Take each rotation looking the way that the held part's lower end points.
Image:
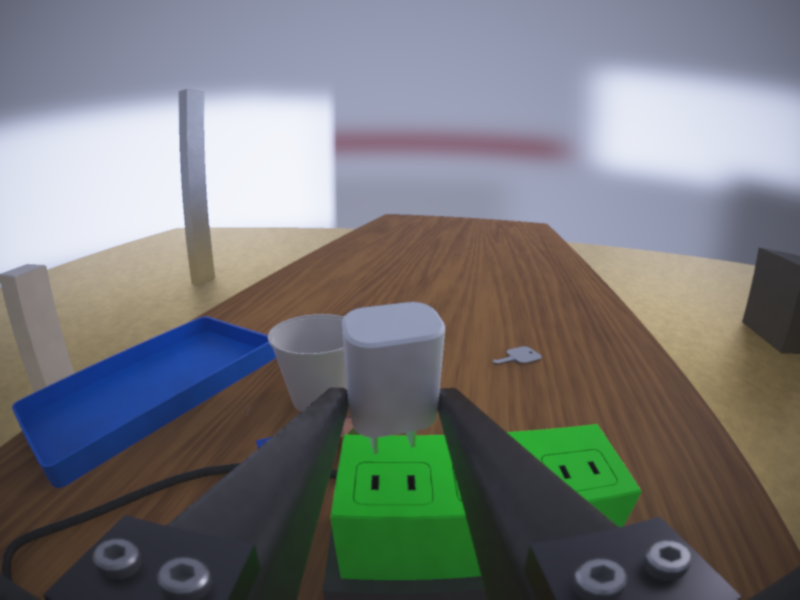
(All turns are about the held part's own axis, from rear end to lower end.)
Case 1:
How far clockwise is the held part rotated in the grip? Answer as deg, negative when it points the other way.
-14
